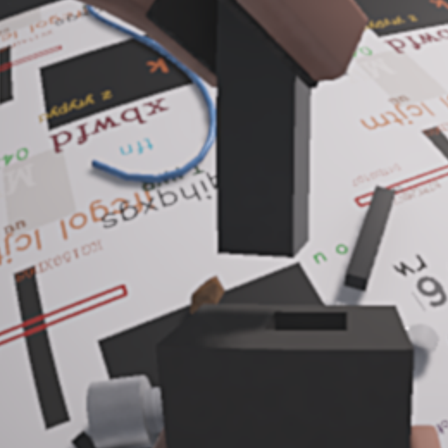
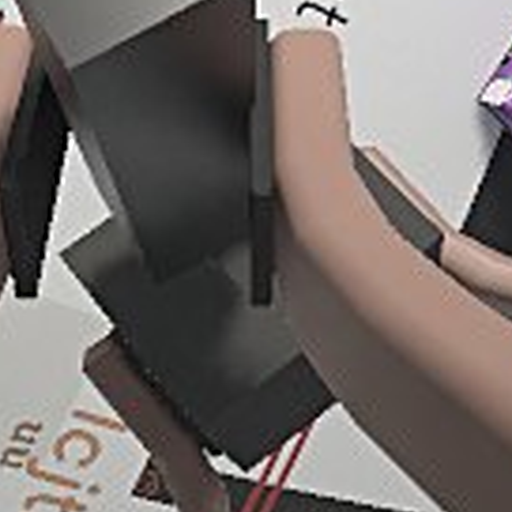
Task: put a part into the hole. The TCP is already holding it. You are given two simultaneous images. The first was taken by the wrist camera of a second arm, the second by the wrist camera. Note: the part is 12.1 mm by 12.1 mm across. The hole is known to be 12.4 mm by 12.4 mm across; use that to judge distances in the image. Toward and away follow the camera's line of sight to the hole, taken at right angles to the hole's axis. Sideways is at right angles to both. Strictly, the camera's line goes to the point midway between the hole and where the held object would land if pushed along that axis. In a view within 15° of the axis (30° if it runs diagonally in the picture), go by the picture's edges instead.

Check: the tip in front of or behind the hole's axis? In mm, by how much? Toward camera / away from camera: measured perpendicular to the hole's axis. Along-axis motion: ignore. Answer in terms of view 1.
3.4 mm behind
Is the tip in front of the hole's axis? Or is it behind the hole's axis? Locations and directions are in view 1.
behind
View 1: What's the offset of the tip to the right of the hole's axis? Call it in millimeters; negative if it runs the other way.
-6.7
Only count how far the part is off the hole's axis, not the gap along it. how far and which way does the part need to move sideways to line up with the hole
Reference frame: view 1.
6.7 mm right
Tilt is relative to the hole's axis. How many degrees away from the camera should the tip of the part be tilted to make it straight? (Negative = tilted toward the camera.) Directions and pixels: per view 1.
-7.0°
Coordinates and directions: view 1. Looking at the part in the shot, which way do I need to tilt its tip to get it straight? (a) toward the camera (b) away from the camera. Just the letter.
a
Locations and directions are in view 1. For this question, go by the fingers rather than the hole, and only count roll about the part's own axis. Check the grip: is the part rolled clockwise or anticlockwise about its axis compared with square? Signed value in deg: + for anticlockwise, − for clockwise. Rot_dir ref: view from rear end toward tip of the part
32.0
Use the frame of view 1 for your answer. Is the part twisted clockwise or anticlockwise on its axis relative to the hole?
clockwise
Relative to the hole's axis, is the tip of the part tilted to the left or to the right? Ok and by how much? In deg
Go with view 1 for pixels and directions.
0.6° left
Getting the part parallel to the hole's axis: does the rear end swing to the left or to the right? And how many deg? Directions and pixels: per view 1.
0.6° left
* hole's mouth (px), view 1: [308, 320]
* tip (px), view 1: [265, 247]
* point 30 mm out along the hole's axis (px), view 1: [307, 130]
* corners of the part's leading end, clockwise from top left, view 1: [217, 253], [241, 237], [309, 240], [293, 258]
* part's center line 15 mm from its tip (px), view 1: [265, 154]
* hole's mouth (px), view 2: [254, 223]
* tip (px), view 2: [177, 212]
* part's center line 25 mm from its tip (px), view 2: [160, 144]
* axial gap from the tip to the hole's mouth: 11.5 mm
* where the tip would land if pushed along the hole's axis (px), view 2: [192, 243]
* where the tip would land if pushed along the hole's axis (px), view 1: [266, 316]
